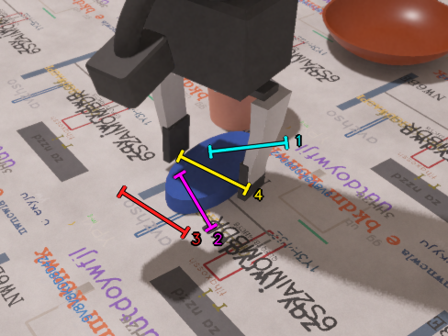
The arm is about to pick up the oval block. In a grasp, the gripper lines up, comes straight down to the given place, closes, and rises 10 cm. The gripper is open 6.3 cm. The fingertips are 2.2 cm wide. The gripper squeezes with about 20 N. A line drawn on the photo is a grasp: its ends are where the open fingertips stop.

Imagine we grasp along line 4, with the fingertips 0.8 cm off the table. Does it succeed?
Yes
